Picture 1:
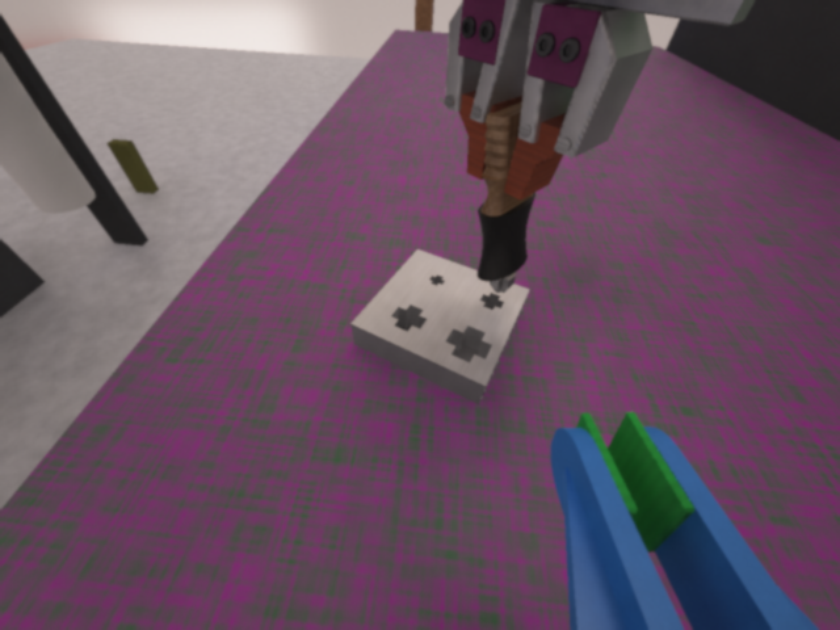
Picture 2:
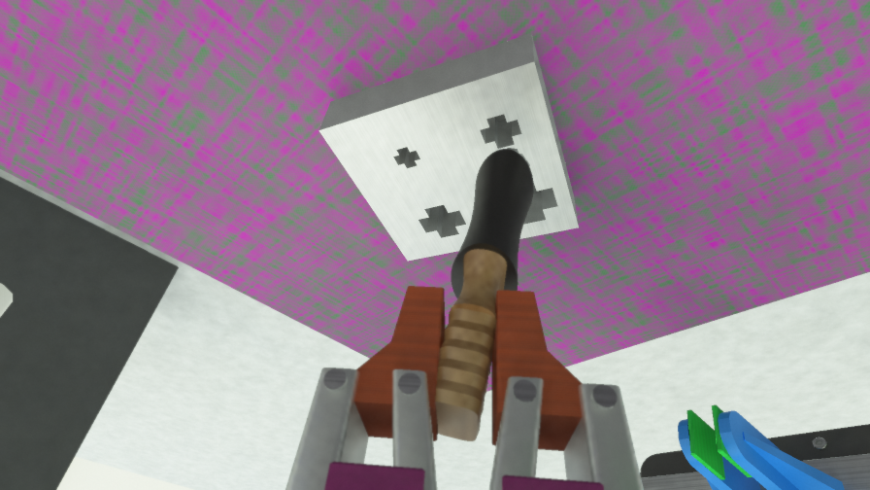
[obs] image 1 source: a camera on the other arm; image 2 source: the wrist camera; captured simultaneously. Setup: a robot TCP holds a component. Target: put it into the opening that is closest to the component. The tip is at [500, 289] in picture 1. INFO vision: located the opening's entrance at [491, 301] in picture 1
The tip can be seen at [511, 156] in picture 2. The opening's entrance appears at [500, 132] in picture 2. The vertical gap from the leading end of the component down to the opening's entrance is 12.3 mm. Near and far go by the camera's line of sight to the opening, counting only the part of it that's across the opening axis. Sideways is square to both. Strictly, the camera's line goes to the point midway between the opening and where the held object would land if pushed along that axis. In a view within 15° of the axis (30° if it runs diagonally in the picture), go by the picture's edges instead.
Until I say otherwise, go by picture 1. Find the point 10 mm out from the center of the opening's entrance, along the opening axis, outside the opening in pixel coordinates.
[495, 288]
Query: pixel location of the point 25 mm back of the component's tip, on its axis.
[503, 250]
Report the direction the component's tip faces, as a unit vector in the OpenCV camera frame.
[0.11, 0.73, 0.67]
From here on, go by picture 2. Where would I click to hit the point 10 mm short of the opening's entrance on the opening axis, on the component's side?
[500, 150]
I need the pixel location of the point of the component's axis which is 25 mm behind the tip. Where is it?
[499, 212]
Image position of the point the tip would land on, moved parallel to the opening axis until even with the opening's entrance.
[510, 133]
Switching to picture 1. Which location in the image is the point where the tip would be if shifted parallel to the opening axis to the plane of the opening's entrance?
[496, 304]
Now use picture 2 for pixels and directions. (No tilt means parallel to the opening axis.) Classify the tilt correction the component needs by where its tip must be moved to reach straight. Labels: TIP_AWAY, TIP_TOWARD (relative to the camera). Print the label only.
TIP_AWAY
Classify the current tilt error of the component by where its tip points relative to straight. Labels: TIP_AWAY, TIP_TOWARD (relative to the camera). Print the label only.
TIP_TOWARD
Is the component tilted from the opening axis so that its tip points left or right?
Right
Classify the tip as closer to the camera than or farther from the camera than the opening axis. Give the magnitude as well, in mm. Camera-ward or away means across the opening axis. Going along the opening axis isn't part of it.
0.8 mm farther
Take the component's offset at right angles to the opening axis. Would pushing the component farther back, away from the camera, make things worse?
Yes
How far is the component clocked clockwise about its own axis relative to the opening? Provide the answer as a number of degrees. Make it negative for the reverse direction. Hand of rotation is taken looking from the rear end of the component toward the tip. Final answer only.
20
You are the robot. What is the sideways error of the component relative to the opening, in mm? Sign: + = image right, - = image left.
+3.4 mm
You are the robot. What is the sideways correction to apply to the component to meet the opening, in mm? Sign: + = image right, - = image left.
-3.4 mm
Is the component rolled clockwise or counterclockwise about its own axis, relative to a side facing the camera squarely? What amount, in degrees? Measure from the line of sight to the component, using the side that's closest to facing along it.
5° counterclockwise
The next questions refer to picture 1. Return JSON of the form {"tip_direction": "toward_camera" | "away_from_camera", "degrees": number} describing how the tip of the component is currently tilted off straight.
{"tip_direction": "toward_camera", "degrees": 2}
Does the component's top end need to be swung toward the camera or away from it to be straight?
The top end needs to be swung toward the camera.
